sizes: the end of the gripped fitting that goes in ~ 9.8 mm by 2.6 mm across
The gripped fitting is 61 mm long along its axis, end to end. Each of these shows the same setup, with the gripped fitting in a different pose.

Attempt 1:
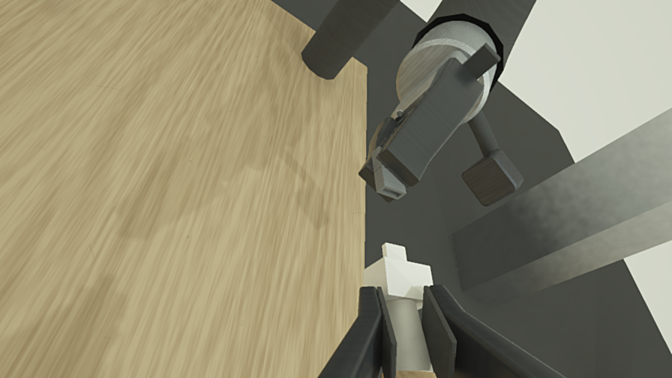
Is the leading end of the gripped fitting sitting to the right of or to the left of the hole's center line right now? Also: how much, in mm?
Left, 2.7 mm
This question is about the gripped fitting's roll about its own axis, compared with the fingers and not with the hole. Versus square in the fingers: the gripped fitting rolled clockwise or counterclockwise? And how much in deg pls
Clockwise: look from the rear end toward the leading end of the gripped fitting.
Clockwise, 28°
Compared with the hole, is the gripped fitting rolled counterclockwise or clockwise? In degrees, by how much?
Counterclockwise, 5°
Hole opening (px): (391, 192)

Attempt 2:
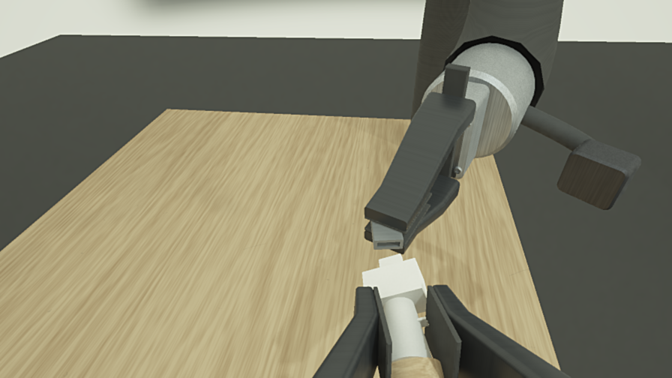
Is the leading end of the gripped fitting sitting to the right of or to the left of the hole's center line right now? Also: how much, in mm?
Left, 0.1 mm
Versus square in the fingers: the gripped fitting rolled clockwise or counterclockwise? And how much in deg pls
Counterclockwise, 22°
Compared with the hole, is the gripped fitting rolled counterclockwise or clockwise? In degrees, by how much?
Counterclockwise, 19°
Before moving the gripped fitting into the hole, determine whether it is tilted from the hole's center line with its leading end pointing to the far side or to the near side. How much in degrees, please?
Far side, 2°
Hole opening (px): (388, 244)

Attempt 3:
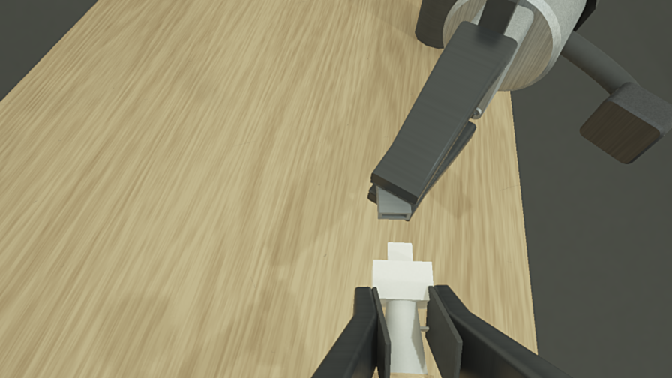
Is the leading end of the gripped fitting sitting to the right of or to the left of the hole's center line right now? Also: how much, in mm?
Right, 1.2 mm
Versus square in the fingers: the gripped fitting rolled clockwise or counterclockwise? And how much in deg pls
Counterclockwise, 3°
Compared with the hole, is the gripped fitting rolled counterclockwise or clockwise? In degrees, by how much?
Counterclockwise, 3°
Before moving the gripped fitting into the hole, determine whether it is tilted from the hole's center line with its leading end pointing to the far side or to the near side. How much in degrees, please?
Near side, 2°
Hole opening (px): (394, 216)

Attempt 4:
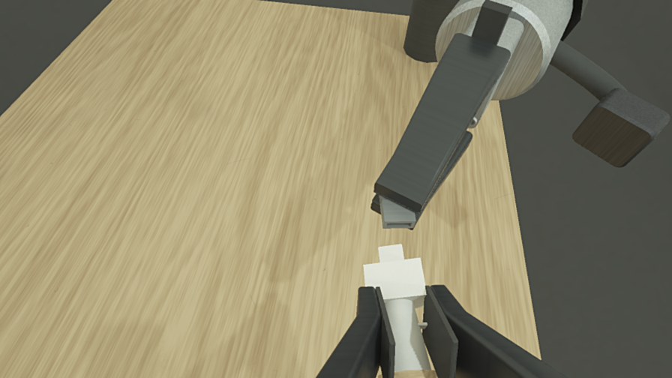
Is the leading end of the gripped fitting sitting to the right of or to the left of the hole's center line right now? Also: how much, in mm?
Left, 4.8 mm
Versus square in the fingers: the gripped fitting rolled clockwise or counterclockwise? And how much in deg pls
Counterclockwise, 13°
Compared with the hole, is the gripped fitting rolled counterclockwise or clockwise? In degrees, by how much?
Counterclockwise, 13°
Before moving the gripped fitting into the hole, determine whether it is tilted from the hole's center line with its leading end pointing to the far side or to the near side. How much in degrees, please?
Far side, 1°
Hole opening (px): (399, 224)

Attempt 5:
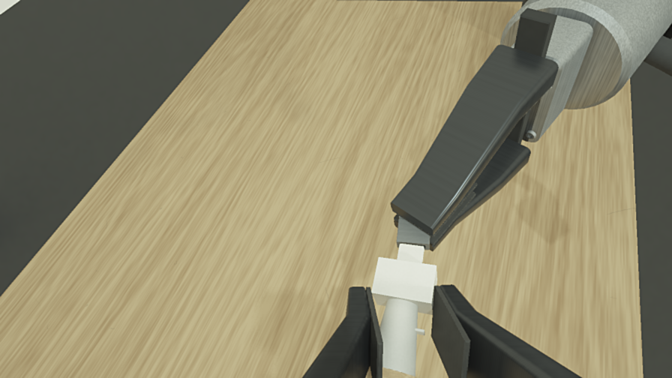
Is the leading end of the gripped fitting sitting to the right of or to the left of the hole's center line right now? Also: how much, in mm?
Left, 0.3 mm
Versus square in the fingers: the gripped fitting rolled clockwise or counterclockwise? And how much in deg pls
Counterclockwise, 15°
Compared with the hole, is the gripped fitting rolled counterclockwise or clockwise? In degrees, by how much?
Counterclockwise, 1°
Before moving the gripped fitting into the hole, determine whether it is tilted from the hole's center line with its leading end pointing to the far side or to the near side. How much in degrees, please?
0°
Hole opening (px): (412, 245)

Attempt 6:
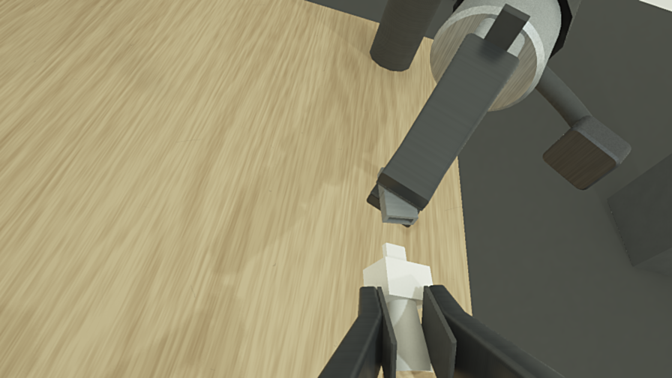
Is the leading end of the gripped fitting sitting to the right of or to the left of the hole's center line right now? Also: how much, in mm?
Left, 4.1 mm
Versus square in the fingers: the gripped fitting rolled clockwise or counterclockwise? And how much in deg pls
Clockwise, 30°
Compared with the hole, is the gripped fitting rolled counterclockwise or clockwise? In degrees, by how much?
Clockwise, 18°
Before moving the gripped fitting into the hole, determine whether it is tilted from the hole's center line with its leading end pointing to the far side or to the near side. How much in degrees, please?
0°
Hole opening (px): (400, 220)

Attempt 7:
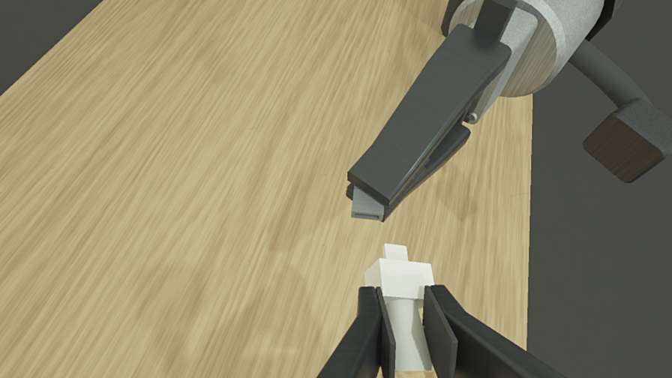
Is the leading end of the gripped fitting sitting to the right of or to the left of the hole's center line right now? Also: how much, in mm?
Right, 12.1 mm
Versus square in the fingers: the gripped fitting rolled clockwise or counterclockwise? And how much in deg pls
Clockwise, 18°
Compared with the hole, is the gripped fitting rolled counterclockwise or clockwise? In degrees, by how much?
Clockwise, 18°
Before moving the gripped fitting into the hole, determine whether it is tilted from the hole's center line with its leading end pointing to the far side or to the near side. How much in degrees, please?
Far side, 3°
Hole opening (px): (366, 216)

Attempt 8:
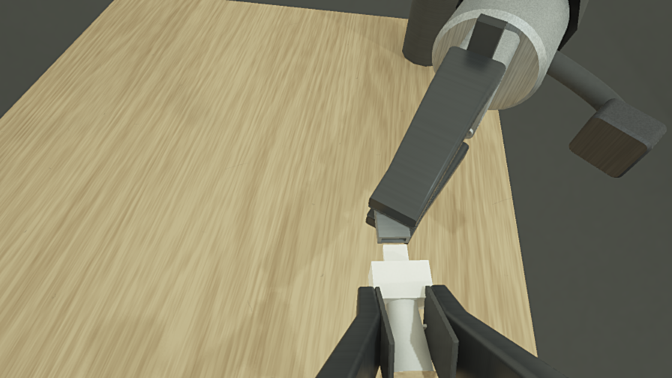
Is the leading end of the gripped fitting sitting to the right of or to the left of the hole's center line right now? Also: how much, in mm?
0.0 mm
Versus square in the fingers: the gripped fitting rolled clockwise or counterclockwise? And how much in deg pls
0°
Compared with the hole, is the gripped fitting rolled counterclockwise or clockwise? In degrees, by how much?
0°
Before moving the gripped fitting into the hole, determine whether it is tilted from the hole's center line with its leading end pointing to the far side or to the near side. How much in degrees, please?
0°
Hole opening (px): (393, 240)
